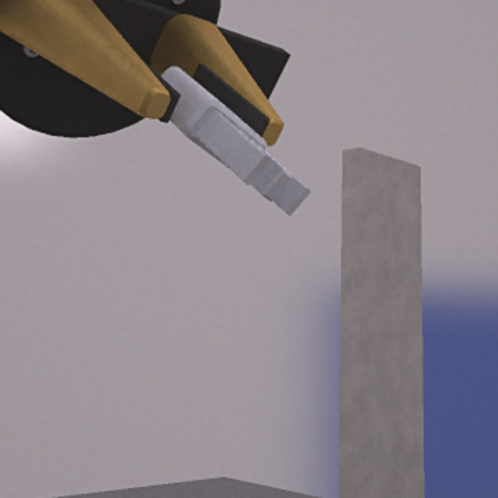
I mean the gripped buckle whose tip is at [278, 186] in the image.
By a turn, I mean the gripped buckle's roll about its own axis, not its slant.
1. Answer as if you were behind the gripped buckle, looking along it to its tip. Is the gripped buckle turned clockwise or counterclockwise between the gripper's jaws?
counterclockwise
